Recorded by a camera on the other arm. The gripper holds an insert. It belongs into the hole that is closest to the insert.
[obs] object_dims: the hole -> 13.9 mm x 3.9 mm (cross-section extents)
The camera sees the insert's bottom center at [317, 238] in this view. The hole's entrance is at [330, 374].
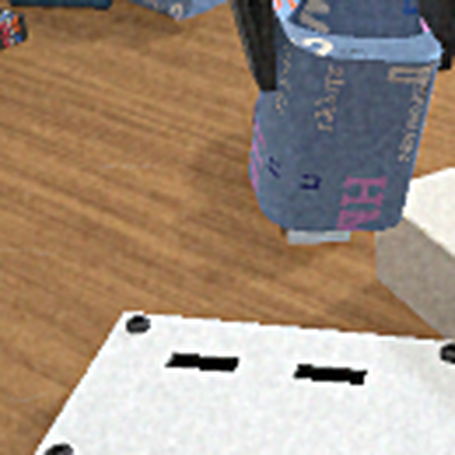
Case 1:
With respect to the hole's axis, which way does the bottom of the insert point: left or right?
left
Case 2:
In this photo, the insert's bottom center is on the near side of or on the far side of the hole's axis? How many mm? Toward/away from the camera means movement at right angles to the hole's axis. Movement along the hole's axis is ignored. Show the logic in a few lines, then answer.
Bottom at [317, 238], hole at [330, 374]
Gap along the axis ≈ 30.4 mm
Pushed straight in, it lands at [323, 358]
Its miss has a component of 16.0 px to the far side
Scale that way ≈ 2.95 px/mm
Offset = 16.0 / 2.95 = 5.4 mm
So: far side, 5.4 mm
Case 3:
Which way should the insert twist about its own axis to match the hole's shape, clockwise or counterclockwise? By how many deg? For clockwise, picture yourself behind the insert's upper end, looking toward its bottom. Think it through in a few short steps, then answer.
Across its bottom, its midline runs from [287, 239] to [345, 238]
Matched to the hole, that would run from [287, 231] to [346, 246]
So it's rolled about 27° counterclockwise
So: clockwise, 27°
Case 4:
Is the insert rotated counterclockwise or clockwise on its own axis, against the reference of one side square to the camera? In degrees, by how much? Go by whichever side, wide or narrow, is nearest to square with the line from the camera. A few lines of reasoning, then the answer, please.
Across its bottom, its midline runs from [287, 239] to [345, 238]
Square to the camera, that would run from [287, 233] to [346, 244]
So it's rolled about 20° counterclockwise
So: counterclockwise, 20°
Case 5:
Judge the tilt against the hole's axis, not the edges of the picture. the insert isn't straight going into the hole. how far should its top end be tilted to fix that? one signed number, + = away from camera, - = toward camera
+3°
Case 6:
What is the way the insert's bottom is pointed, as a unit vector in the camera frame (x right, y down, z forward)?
[-0.23, 0.80, 0.56]
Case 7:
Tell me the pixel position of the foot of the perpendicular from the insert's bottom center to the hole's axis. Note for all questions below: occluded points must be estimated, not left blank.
[324, 253]
